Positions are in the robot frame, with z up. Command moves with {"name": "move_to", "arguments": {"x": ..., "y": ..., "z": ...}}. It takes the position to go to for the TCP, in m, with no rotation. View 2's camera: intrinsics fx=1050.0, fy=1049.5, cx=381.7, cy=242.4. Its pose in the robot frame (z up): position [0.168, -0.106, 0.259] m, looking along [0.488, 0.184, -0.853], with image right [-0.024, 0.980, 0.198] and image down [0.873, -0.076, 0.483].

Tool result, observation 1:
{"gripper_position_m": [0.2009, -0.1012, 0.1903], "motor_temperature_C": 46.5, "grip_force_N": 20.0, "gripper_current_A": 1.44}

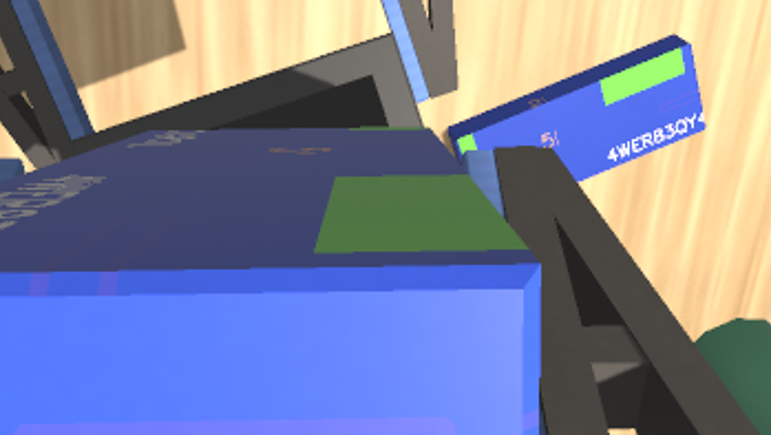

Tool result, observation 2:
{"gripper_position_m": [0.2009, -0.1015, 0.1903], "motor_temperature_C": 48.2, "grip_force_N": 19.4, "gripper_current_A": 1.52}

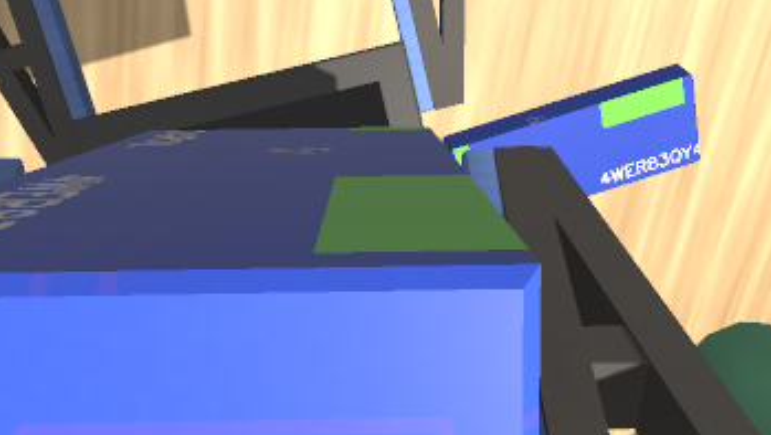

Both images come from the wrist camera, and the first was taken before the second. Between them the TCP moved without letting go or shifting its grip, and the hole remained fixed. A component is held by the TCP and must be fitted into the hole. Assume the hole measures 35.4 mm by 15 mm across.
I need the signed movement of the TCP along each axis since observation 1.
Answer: [0.0000, -0.0003, 0.0000]

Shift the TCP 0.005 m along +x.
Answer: {"name": "move_to", "arguments": {"x": 0.2059, "y": -0.1015, "z": 0.1903}}
